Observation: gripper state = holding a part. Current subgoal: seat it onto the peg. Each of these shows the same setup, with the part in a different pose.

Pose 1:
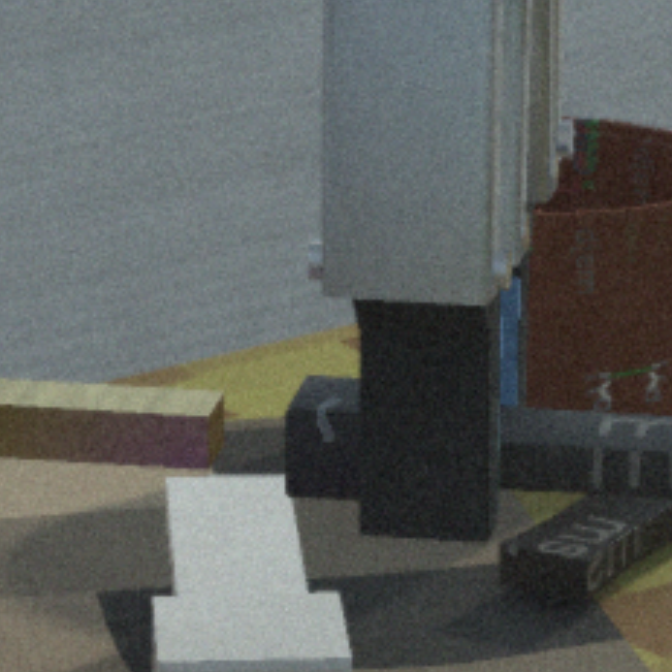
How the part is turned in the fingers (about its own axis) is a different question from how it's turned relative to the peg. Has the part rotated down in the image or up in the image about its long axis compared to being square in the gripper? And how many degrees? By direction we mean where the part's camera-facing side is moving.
0 degrees
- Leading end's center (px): [295, 435]
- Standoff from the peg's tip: 9.5 mm

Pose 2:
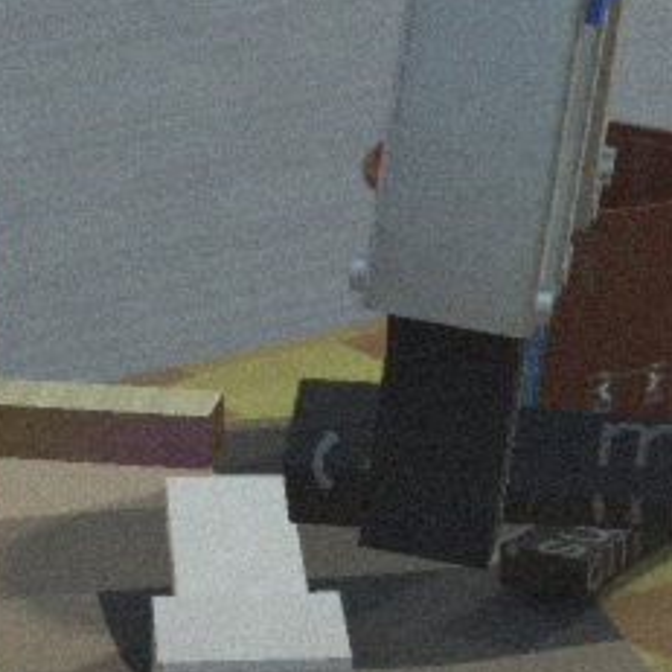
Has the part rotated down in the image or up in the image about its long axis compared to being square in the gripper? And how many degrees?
30 degrees down
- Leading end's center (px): [294, 450]
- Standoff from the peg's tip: 10.1 mm

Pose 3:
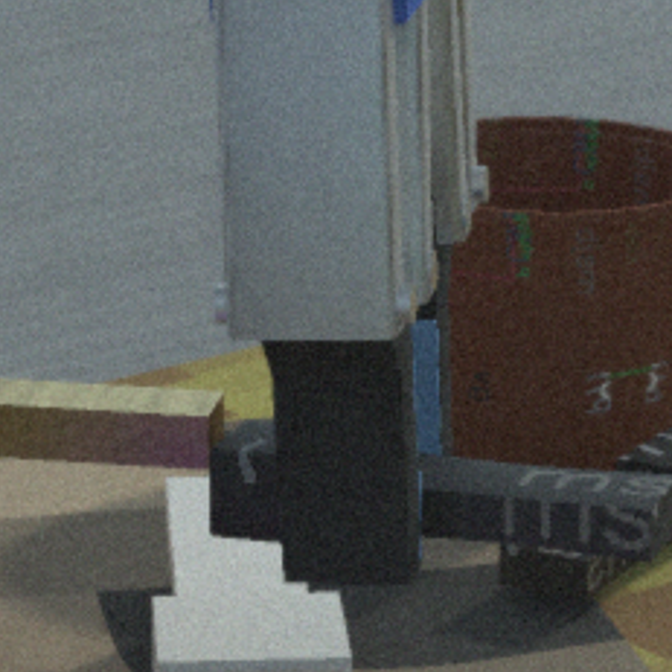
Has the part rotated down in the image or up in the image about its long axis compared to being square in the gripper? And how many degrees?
0 degrees
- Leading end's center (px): [227, 476]
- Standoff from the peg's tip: 1.1 mm

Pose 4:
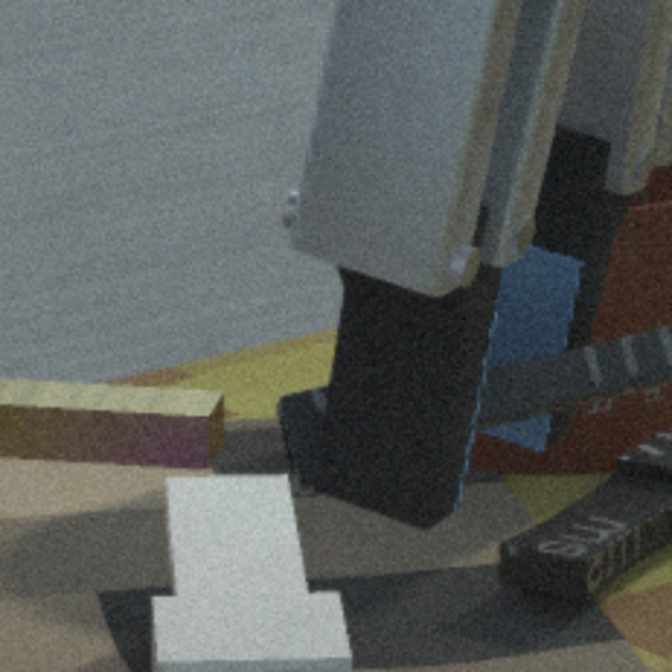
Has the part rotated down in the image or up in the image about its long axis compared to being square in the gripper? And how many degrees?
15 degrees up
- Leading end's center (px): [287, 447]
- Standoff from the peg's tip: 9.2 mm

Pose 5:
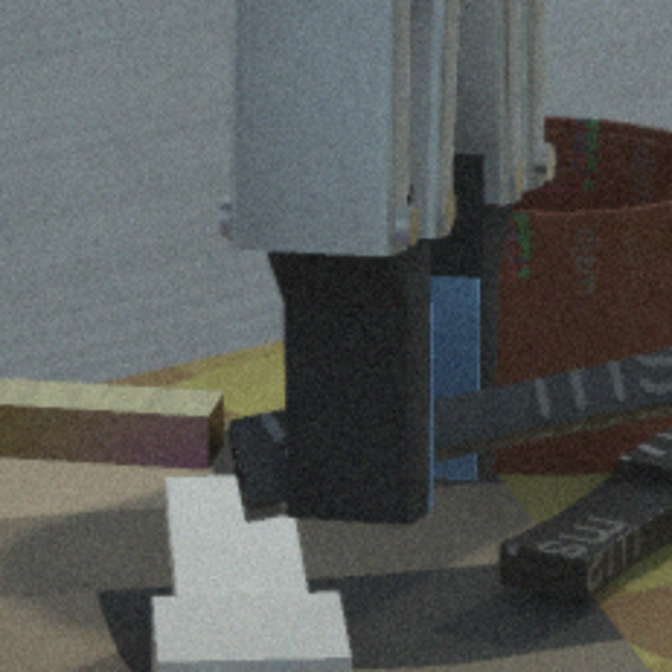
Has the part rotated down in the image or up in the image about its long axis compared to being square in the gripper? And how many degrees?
14 degrees up
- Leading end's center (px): [237, 472]
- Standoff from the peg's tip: 2.8 mm

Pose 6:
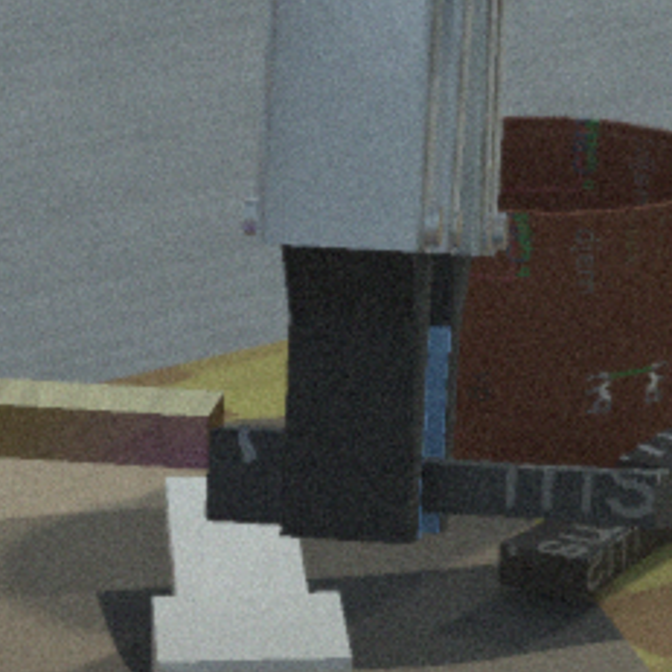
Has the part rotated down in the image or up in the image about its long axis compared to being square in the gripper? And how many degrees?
0 degrees
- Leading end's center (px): [224, 472]
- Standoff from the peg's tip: 0.9 mm

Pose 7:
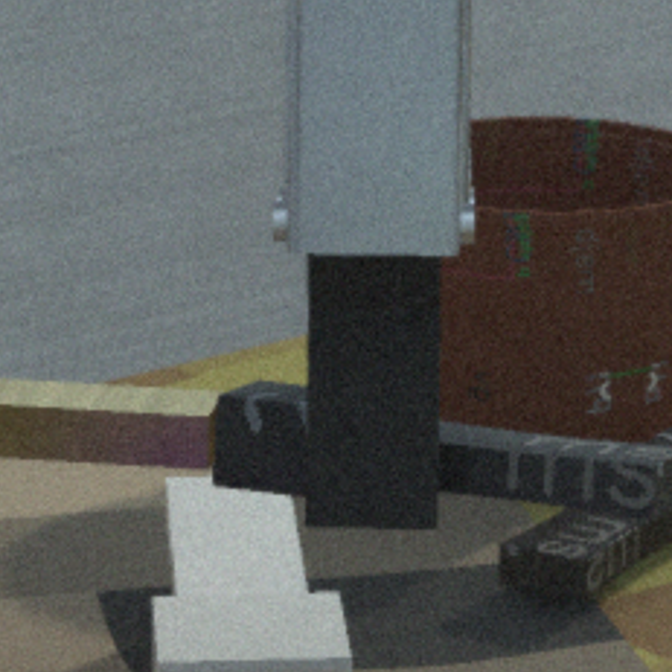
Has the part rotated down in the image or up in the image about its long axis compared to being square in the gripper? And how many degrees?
0 degrees
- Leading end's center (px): [235, 432]
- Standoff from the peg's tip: 2.3 mm

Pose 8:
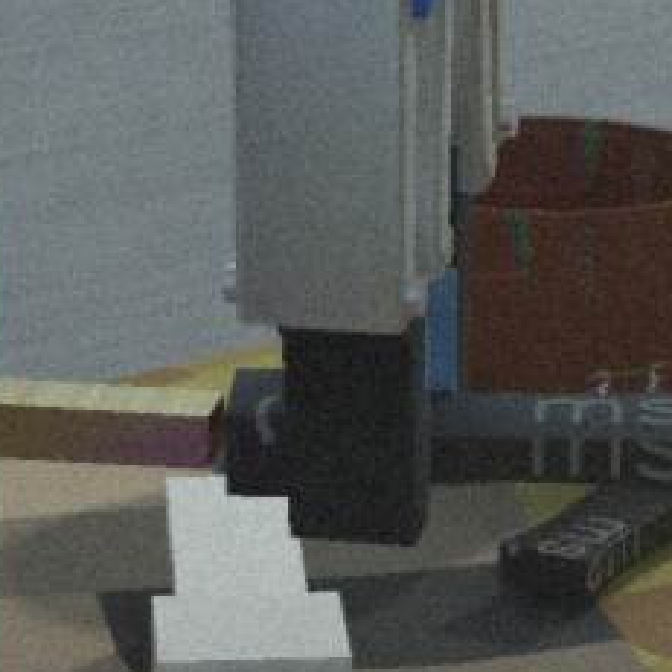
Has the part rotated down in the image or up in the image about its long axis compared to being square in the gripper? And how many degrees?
0 degrees
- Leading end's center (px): [230, 431]
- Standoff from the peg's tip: 1.7 mm
